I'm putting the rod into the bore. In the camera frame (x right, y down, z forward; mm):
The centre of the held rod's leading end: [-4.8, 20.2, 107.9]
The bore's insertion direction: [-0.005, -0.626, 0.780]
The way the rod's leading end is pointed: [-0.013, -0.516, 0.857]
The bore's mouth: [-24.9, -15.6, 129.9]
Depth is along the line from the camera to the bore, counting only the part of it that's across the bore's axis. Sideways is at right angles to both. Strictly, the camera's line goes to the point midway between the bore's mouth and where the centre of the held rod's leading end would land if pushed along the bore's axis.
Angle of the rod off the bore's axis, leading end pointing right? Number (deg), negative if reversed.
1
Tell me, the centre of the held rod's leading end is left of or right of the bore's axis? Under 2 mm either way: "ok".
right
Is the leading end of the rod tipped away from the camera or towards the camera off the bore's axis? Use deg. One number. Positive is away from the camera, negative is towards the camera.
8
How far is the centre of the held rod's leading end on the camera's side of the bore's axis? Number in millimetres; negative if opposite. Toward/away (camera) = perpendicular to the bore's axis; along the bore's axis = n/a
-10.2
